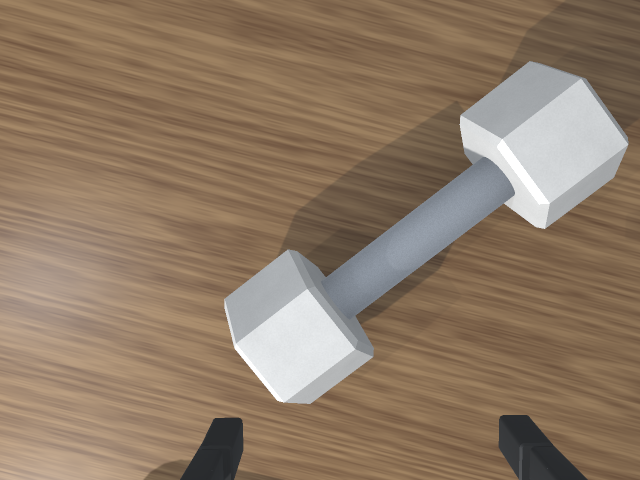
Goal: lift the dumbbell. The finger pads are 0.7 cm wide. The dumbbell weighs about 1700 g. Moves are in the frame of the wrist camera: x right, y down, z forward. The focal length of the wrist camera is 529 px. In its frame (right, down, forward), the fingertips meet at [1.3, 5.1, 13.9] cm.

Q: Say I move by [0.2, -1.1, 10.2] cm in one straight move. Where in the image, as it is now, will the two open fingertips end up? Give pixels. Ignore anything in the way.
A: [279, 327] and [426, 325]

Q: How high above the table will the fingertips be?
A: 5.5 cm

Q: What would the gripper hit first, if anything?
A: The dumbbell

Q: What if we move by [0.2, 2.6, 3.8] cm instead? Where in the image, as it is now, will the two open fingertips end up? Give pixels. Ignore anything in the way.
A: [265, 471] and [466, 469]
